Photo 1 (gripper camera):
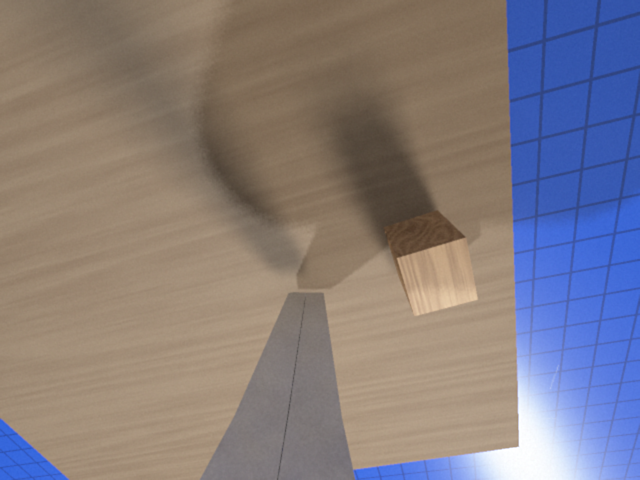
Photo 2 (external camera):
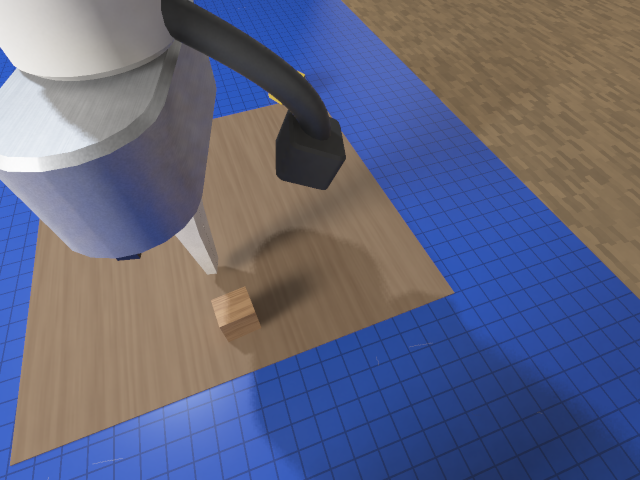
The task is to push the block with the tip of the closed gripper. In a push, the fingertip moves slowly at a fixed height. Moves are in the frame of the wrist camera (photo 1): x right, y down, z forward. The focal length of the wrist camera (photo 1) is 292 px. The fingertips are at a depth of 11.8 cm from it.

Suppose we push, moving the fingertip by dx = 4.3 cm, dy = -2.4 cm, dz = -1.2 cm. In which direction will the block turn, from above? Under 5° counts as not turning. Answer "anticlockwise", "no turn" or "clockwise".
clockwise

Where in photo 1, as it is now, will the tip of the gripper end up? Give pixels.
[424, 239]

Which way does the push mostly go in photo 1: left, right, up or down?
right

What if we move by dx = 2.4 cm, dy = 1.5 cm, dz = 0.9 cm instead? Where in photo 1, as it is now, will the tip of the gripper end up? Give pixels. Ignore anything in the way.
[363, 327]
